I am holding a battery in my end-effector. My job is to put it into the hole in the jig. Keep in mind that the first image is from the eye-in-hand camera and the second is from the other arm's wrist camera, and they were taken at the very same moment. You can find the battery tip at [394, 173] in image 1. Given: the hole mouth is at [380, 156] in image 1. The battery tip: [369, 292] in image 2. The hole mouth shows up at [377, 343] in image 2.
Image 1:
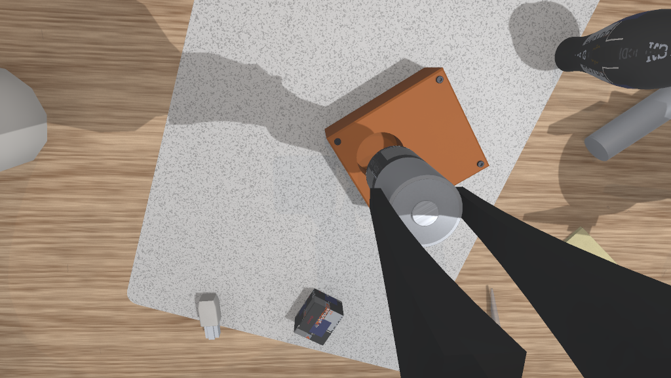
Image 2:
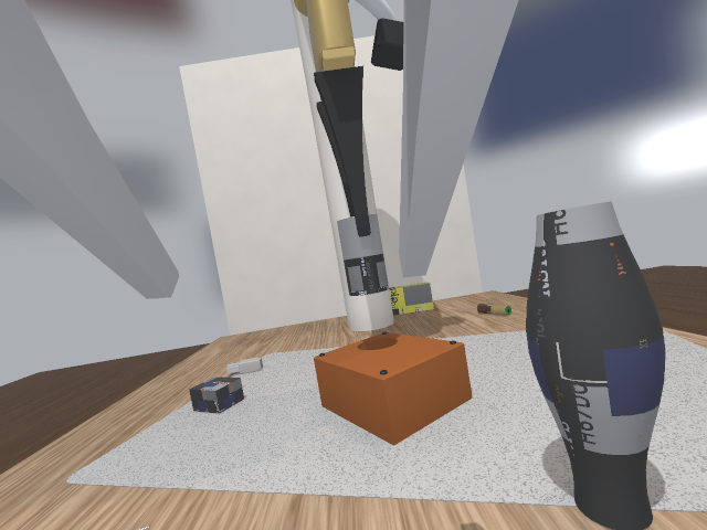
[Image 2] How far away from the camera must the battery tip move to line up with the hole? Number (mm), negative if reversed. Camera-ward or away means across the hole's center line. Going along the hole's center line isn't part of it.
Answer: 0
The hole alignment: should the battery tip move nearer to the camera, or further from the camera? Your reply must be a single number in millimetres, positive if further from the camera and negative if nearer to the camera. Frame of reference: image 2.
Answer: 0
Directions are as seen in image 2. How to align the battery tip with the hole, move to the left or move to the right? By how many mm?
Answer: 0 mm
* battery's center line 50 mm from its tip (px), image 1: [417, 203]
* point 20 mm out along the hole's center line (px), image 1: [386, 163]
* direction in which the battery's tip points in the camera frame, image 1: [-0.06, -0.31, 0.95]
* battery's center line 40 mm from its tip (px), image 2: [361, 243]
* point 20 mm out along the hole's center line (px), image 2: [373, 320]
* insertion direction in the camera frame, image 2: [0.17, 0.98, 0.05]
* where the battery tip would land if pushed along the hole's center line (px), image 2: [377, 343]
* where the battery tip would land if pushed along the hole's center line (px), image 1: [381, 156]
